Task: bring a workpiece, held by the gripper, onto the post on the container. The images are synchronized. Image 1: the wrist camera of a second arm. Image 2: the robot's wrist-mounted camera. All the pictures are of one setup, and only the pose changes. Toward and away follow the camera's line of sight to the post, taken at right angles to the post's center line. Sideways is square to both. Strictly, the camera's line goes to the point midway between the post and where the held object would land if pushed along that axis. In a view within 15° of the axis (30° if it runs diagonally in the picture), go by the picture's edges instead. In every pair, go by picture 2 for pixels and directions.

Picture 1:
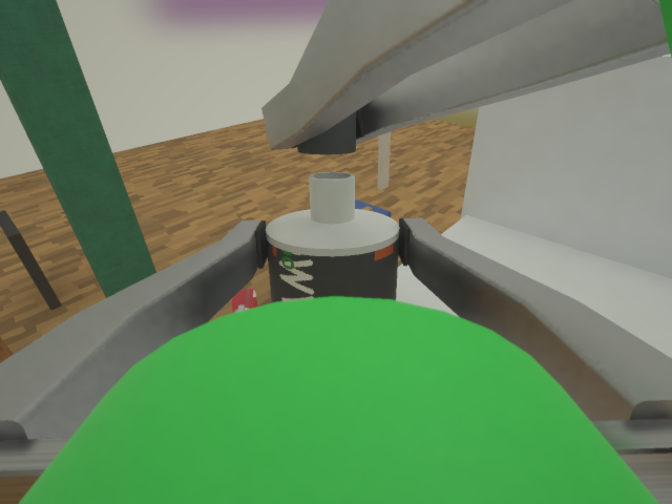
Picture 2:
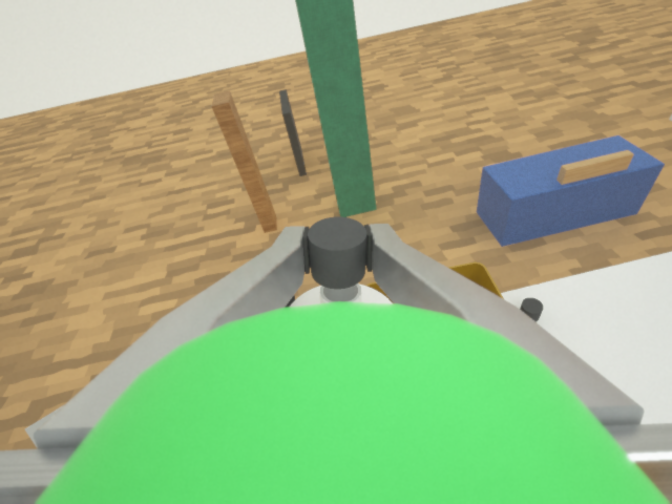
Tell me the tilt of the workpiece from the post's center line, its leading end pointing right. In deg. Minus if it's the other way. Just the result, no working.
0
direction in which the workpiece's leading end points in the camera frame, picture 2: [0.01, 0.80, 0.59]

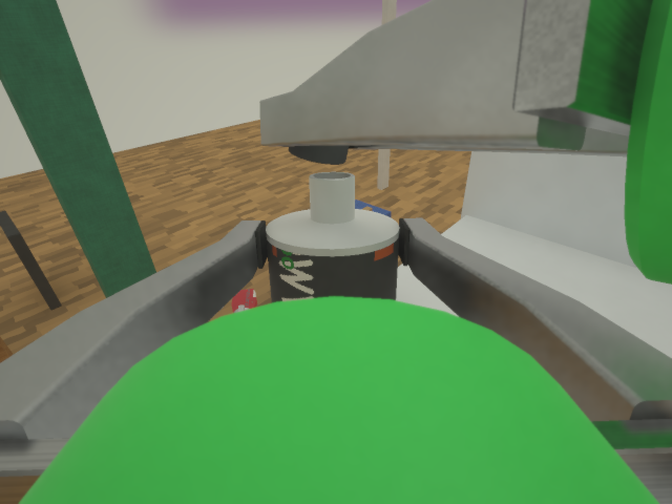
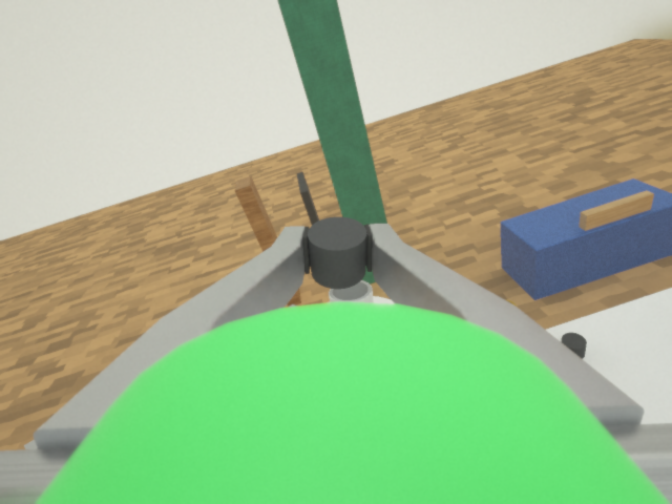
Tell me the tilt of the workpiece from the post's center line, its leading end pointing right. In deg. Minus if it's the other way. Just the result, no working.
-5
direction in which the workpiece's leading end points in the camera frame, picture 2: [0.02, 0.80, 0.59]

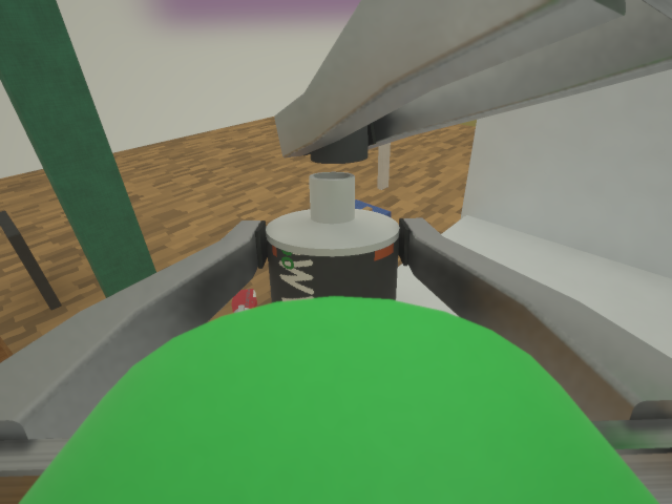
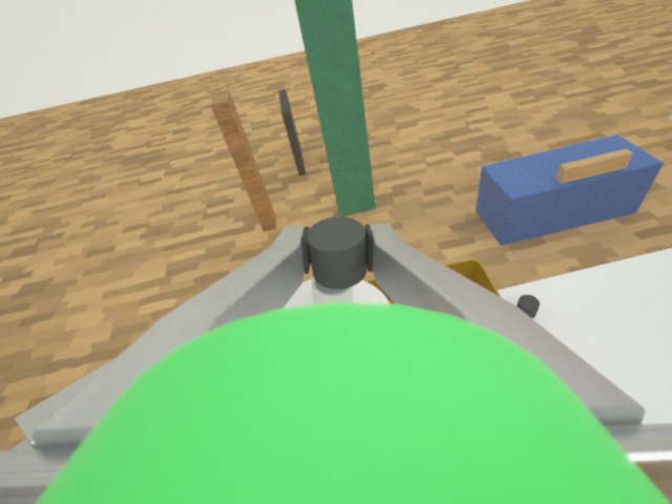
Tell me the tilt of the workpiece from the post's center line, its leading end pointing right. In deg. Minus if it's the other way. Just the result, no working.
3
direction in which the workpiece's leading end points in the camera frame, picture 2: [0.07, 0.79, 0.61]

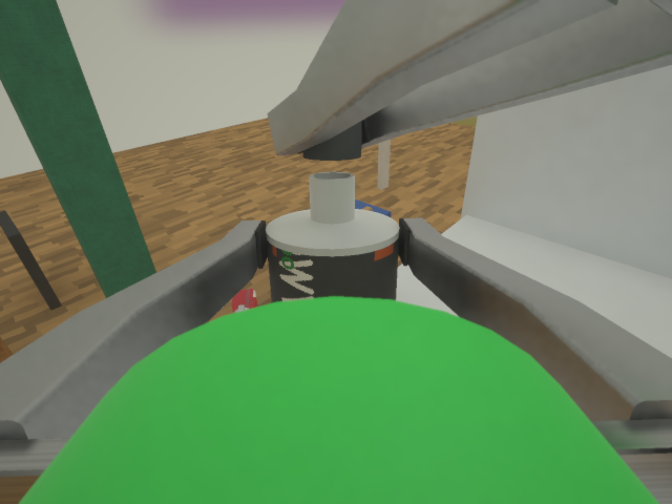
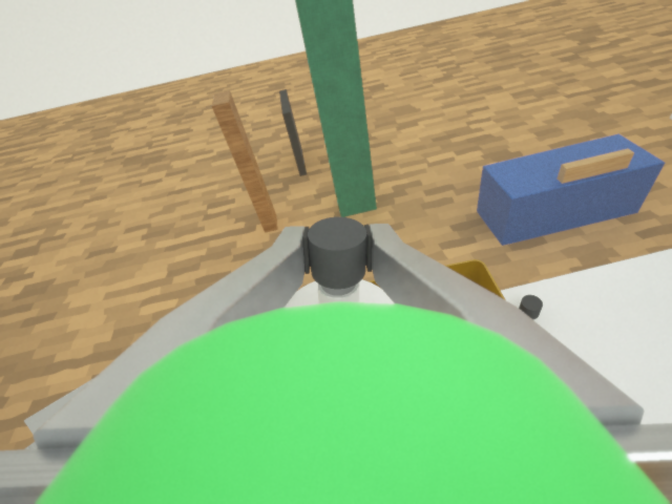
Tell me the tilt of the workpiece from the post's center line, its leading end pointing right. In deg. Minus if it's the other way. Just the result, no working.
0
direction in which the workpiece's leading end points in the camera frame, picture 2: [0.02, 0.80, 0.59]

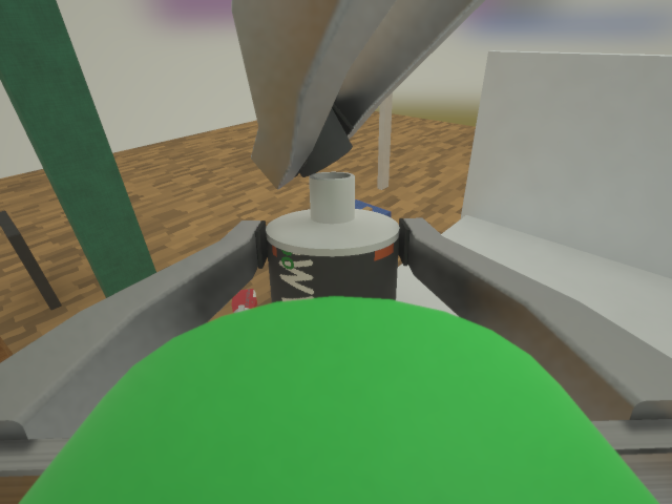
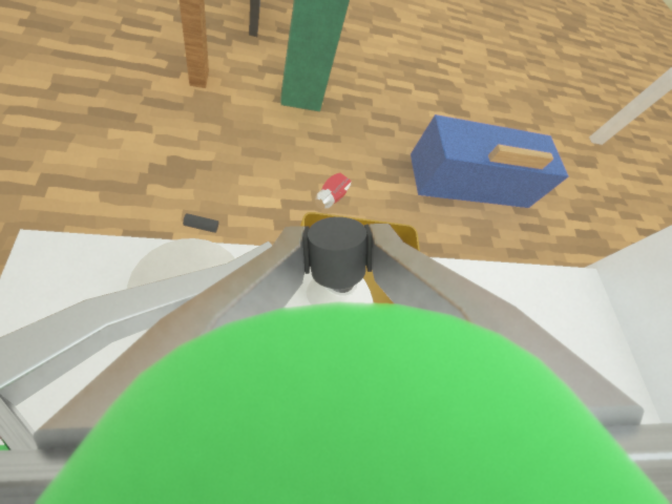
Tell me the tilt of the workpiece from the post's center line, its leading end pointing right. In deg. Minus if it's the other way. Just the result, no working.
29
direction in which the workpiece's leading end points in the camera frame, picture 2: [0.02, 0.80, 0.59]

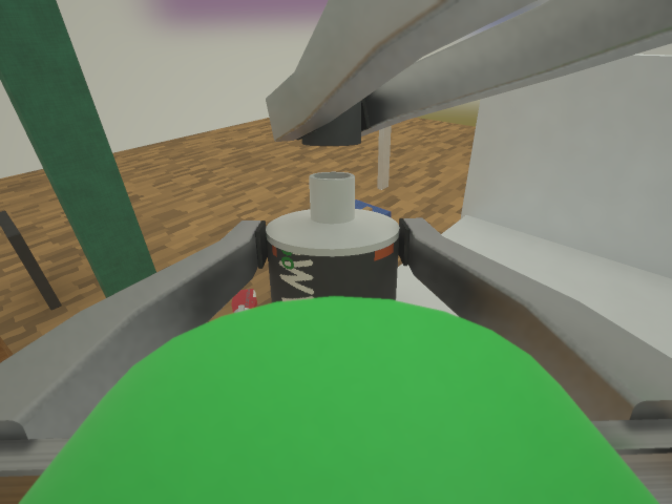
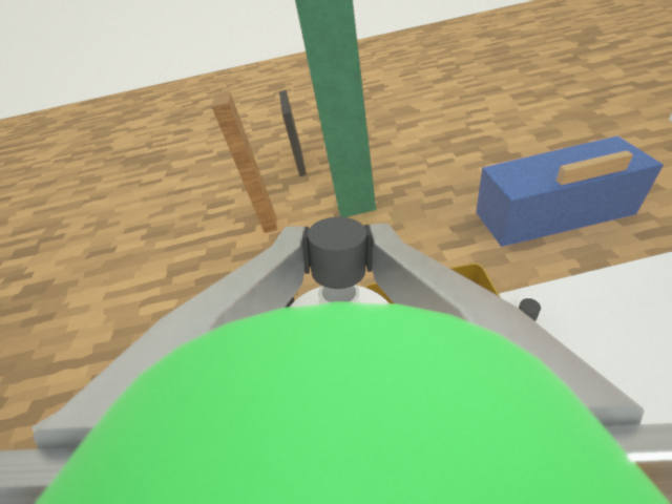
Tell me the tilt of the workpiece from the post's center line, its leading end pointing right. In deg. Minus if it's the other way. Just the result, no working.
0
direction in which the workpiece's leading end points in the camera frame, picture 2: [0.02, 0.80, 0.59]
